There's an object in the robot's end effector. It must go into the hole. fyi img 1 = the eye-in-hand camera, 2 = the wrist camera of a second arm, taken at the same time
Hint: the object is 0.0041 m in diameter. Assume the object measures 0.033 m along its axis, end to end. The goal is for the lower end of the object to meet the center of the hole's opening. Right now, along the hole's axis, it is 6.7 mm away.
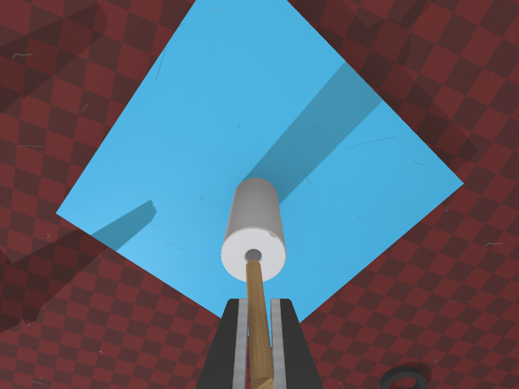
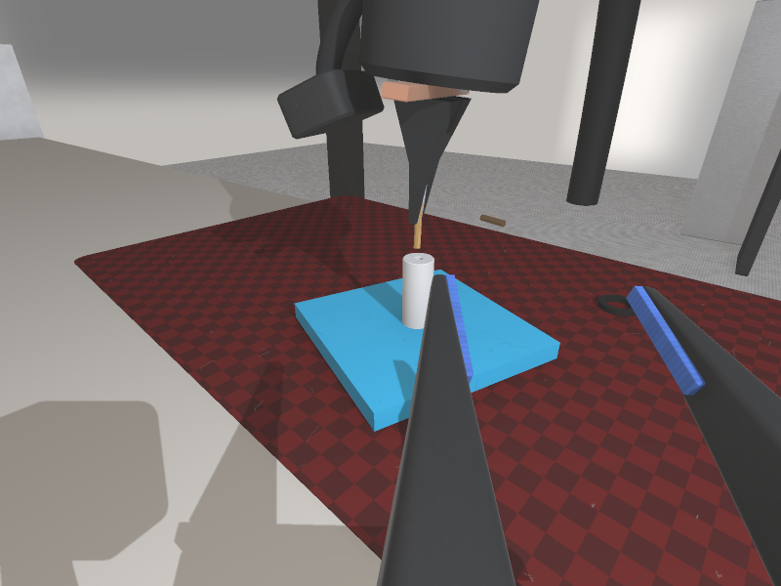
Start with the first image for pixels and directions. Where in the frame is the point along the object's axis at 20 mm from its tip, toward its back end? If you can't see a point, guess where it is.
(258, 323)
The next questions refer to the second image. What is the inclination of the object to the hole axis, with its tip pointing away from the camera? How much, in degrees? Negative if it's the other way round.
-4
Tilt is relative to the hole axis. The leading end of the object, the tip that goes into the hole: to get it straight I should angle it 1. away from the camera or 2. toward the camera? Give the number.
1
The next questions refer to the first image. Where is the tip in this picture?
(253, 266)
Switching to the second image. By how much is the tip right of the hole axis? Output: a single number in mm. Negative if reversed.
-1
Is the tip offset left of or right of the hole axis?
Left
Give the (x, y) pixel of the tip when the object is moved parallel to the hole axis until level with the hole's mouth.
(416, 257)
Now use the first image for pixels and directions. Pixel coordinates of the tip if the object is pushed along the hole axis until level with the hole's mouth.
(253, 252)
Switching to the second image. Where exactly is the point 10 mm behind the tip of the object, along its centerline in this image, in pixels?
(417, 231)
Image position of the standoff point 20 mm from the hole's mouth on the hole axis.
(419, 227)
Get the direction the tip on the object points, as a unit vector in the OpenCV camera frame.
[-0.02, 0.92, 0.39]
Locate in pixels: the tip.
(416, 247)
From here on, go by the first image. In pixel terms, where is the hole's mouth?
(253, 256)
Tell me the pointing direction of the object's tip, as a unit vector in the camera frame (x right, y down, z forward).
[-0.07, -0.36, 0.93]
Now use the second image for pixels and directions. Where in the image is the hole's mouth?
(418, 258)
